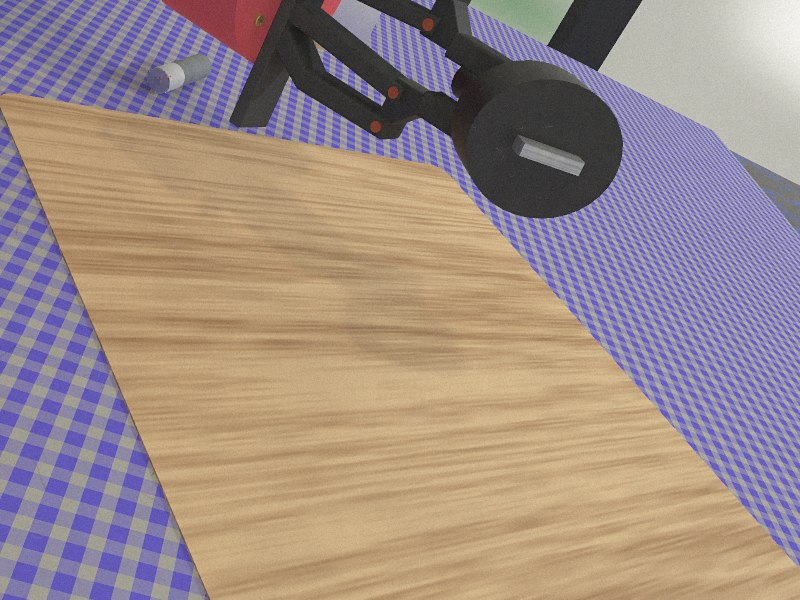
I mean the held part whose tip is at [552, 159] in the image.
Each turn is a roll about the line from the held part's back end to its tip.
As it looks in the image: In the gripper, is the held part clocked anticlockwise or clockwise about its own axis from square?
anticlockwise
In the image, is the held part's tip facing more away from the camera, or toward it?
toward
